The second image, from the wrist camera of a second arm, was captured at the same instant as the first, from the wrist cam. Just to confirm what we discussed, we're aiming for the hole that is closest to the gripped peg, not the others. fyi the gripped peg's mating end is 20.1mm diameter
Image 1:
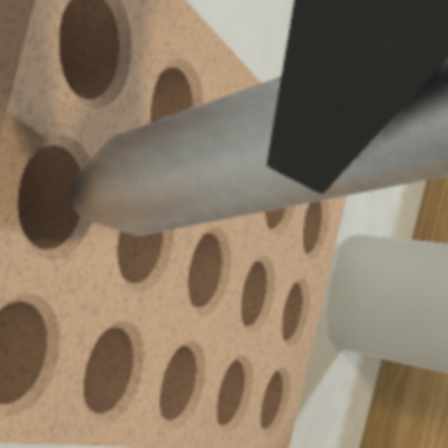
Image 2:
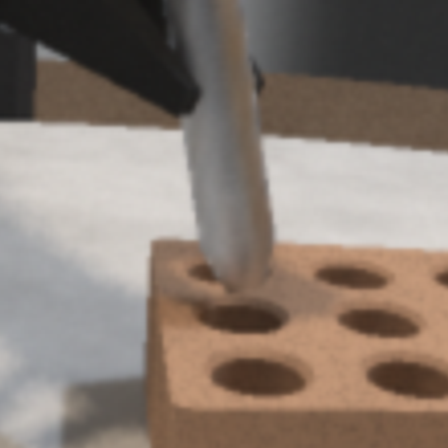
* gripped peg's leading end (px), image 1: [88, 196]
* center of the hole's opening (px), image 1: [59, 198]
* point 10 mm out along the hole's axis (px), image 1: [97, 202]
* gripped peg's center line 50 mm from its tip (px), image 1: [327, 131]
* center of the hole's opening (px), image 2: [240, 314]
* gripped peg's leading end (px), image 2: [244, 288]
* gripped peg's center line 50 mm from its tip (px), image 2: [217, 100]
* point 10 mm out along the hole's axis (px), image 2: [243, 279]
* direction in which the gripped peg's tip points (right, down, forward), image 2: [0.13, 0.95, 0.29]
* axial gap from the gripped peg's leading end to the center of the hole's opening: 7.0 mm
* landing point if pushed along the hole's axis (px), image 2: [242, 312]
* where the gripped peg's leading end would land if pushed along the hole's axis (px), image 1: [62, 194]

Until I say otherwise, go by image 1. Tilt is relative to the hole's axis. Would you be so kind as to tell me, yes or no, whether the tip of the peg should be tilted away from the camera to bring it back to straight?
No

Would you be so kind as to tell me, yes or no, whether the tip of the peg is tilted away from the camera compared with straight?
Yes

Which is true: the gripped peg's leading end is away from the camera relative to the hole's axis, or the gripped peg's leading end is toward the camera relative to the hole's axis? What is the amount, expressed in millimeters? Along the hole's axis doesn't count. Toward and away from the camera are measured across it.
away, 0.8 mm

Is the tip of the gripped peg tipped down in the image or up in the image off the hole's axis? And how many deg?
down, 15°

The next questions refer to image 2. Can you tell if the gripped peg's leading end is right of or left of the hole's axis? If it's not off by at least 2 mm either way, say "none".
none
